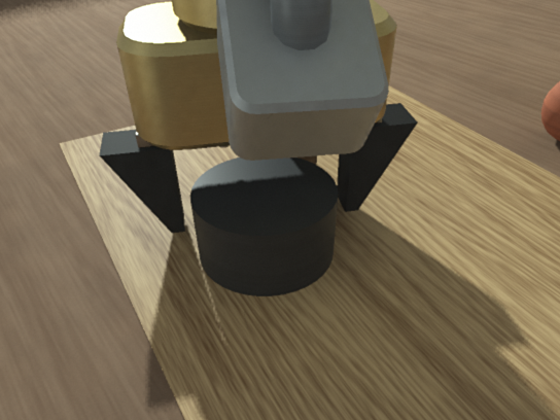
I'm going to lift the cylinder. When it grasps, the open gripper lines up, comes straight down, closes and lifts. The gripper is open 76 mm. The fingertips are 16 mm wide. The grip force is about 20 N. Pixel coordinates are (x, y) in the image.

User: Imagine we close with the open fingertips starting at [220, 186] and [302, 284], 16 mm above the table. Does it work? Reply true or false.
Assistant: true
